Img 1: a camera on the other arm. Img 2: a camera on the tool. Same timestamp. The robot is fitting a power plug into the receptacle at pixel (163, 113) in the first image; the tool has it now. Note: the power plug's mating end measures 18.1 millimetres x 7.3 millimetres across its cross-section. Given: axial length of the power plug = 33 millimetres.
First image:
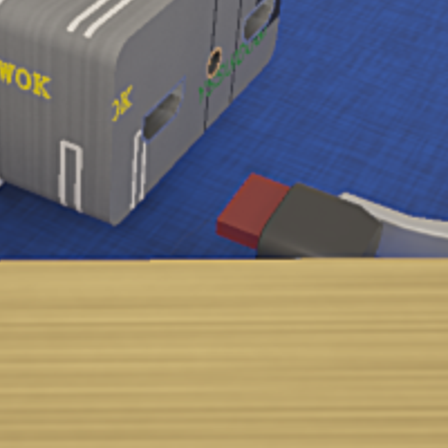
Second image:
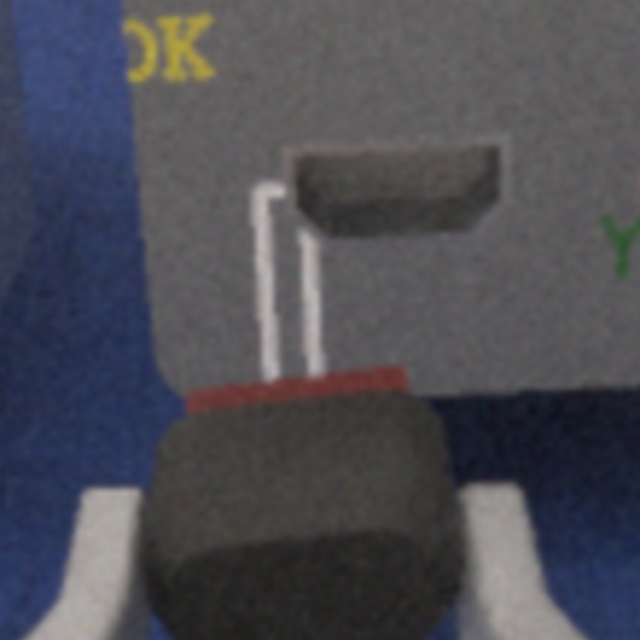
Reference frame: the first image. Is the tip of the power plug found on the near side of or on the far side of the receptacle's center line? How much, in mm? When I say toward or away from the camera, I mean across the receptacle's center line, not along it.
near side, 0.1 mm
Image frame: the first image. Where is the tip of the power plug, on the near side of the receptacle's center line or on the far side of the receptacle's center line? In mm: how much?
near side, 0.1 mm
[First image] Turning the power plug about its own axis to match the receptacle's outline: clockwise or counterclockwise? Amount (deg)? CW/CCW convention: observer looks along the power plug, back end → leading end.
clockwise, 4°
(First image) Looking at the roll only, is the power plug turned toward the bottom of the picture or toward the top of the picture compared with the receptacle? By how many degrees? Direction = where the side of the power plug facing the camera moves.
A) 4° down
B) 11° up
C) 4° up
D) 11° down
A
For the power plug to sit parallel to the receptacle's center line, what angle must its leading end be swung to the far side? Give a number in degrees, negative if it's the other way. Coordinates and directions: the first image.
0
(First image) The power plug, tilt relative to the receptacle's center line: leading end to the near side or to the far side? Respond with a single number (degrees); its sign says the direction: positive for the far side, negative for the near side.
0
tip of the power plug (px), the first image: (233, 207)
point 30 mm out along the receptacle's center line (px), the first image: (278, 154)
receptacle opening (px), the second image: (397, 193)
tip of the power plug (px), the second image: (301, 416)
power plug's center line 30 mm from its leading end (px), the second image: (303, 584)
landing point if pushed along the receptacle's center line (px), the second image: (300, 314)
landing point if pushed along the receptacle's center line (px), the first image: (141, 172)
